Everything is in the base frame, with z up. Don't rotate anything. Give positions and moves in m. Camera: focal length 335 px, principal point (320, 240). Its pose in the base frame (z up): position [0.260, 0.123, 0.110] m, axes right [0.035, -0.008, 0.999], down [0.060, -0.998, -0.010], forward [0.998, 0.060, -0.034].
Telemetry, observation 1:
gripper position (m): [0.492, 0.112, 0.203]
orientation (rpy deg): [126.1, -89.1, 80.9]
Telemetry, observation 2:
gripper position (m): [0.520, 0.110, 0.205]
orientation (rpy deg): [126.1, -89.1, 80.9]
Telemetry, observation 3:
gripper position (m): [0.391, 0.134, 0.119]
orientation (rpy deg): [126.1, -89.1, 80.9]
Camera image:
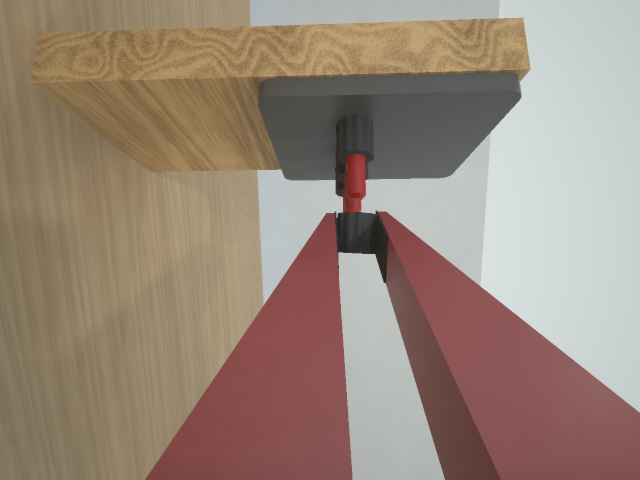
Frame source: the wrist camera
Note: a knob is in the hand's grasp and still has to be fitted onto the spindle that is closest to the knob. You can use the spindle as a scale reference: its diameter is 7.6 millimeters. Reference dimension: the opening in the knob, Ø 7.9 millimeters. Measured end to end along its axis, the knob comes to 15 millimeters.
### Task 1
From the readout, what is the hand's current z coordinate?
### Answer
0.119 m
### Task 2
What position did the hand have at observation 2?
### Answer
[0.520, 0.110, 0.205]
